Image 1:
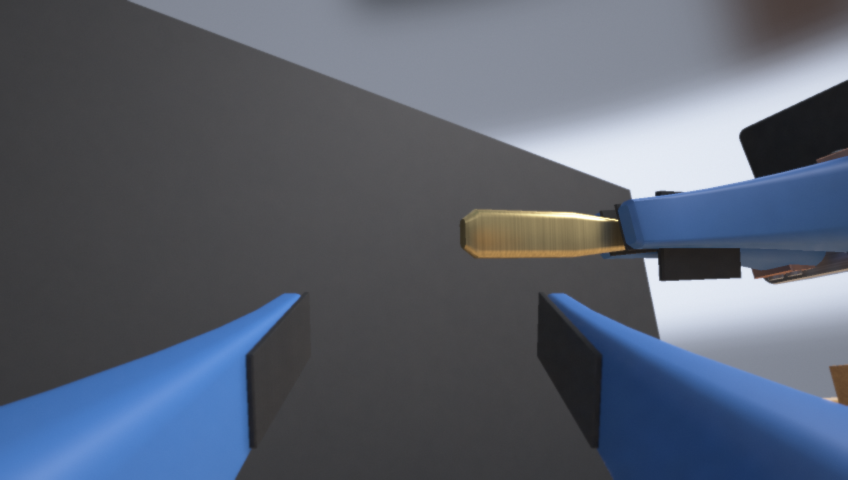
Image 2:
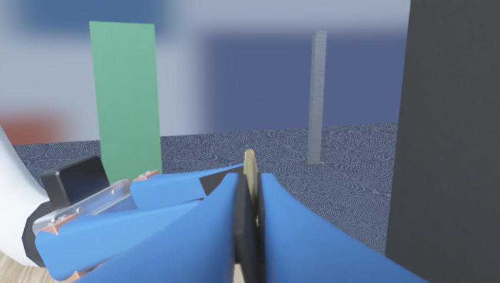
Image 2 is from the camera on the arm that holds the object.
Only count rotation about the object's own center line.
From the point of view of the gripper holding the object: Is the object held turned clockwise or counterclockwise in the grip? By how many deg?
12° counterclockwise
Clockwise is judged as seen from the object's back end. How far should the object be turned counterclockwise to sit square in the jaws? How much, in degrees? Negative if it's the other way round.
-12
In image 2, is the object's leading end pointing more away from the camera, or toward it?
away
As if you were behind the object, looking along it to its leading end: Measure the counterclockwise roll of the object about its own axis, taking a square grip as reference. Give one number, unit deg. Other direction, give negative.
12
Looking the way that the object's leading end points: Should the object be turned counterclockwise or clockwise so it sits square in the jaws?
clockwise
